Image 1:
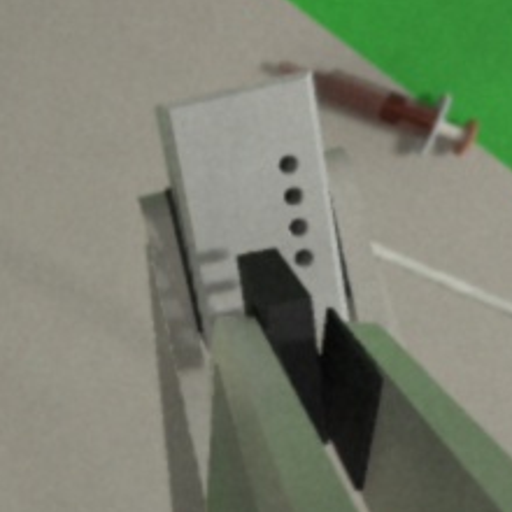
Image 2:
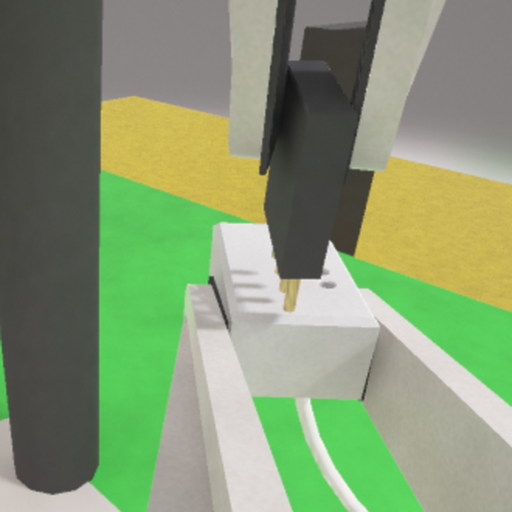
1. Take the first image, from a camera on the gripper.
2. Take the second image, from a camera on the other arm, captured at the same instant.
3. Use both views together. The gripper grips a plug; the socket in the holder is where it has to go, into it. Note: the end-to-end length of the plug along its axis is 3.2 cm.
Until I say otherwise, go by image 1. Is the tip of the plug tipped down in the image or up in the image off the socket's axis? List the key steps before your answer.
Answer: Tip at (256, 301)
30 mm back along its center line: (294, 371)
If it were straight, that would be at (294, 340)
The difference has a component of 31.6 px down in the image
At about 7.4 px/mm, that's 31.6 / 7.4 = 4.3 mm
Its tail end leans asin(4.3 / 30) = 8° that way, so its tip points up in the image
Answer: Up

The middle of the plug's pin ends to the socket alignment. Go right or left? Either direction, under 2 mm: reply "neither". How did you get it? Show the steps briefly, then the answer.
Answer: Tip at (256, 301), socket at (295, 212)
Gap along the axis ≈ 2.7 mm
Pushed straight in, it lands at (253, 298)
Its miss has a component of 37.1 px left
Scale that way ≈ 6.13 px/mm
Offset = 37.1 / 6.13 = 6.1 mm
Answer: Right

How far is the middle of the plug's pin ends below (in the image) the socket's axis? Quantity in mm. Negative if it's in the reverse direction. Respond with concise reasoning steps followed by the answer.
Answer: Tip at (256, 301), socket at (295, 212)
Gap along the axis ≈ 2.7 mm
Pushed straight in, it lands at (253, 298)
Its miss has a component of 86.2 px down in the image
Scale that way ≈ 6.15 px/mm
Offset = 86.2 / 6.15 = 14.0 mm
Answer: 14.0

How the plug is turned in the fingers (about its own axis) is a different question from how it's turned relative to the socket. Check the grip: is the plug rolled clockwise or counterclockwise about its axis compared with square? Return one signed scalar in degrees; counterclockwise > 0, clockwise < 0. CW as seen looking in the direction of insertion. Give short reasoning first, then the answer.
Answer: Across its tip, its midline runs from (250, 302) to (262, 299)
Square in the fingers, that would run from (250, 300) to (262, 301)
So it's rolled about 14° counterclockwise
Answer: 14

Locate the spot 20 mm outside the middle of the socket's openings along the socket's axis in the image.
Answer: (325, 223)

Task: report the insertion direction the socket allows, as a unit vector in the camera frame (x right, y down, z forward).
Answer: [0.00, -0.27, 0.96]

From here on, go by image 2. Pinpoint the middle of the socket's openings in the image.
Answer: (317, 265)

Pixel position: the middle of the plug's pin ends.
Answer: (282, 280)

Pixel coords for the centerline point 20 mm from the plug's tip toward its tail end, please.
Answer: (302, 170)

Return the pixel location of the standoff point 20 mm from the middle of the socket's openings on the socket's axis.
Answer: (338, 159)

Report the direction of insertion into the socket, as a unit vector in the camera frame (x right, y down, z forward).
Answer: [-0.02, 0.84, 0.54]

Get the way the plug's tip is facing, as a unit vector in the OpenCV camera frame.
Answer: [0.01, 0.76, 0.65]

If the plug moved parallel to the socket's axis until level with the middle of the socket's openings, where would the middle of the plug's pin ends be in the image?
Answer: (280, 294)
